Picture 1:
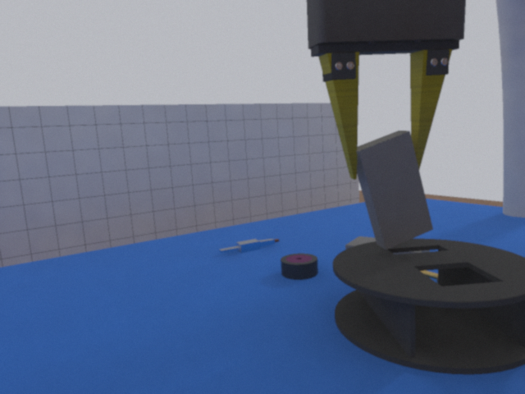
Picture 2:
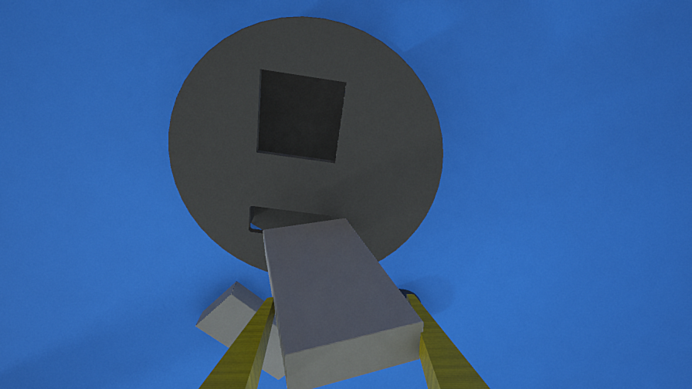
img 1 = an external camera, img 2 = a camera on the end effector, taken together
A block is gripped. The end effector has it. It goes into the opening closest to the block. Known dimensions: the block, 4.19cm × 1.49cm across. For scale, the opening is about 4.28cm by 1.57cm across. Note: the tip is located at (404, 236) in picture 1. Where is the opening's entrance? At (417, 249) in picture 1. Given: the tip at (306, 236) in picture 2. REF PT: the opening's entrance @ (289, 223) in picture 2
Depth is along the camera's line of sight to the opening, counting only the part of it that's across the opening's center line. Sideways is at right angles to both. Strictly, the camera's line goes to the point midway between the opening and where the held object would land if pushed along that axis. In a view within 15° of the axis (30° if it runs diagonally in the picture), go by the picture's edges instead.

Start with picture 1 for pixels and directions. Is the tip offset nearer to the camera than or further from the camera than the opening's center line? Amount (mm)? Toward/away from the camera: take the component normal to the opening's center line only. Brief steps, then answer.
Picture 1: tip at (404, 236), opening at (417, 249)
Picture 2: tip at (306, 236), opening at (289, 223)
Let g be the gap along the axis, d the offset away from picture 1's camera, and s the offset to the right in picture 1
s ≈ -9.1 mm
In picture 1 it looks 9.5 mm out along the axis: 0.96 g + 0.28 d = 9.5
In picture 2 it looks 4.1 mm out along the axis: 0.5 g + 0.84 d - 0.21 s = 4.1
Solving: g = 11.1 mm, d = -4.0 mm
Answer: 4.0 mm nearer
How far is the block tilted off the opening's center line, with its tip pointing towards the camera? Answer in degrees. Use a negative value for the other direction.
-12
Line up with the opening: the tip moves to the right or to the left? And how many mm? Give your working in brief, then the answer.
Tip at (404, 236), opening at (417, 249)
Gap along the axis ≈ 11.1 mm
Pushed straight in, it lands at (404, 250)
Its miss has a component of 12.4 px to the left
Scale that way ≈ 1.36 px/mm
Offset = 12.4 / 1.36 = 9.1 mm
Answer: 9.1 mm right
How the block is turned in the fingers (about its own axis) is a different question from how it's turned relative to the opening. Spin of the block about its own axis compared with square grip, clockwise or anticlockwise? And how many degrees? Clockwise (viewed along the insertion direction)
1° anticlockwise
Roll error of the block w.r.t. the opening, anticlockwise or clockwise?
anticlockwise
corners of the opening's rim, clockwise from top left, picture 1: (386, 249), (438, 245), (448, 250), (394, 254)
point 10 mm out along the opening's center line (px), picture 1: (417, 237)
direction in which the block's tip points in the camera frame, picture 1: [0.32, 0.91, 0.25]
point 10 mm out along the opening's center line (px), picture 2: (287, 233)
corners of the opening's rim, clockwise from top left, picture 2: (249, 205), (331, 215), (328, 241), (248, 231)
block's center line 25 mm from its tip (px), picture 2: (317, 262)
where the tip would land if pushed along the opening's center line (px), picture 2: (308, 226)
